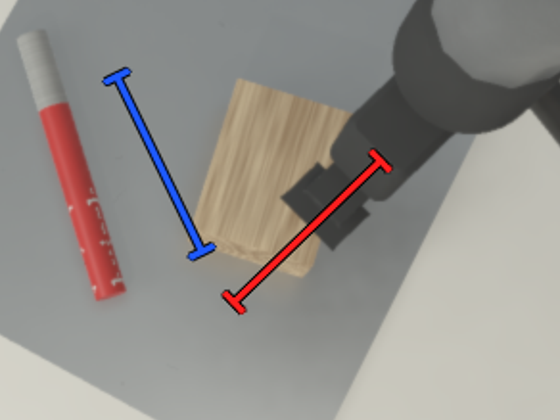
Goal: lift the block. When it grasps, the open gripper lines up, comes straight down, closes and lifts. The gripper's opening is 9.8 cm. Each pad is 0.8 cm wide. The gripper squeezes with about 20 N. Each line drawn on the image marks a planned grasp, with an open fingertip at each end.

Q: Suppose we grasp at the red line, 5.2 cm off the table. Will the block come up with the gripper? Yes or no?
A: No
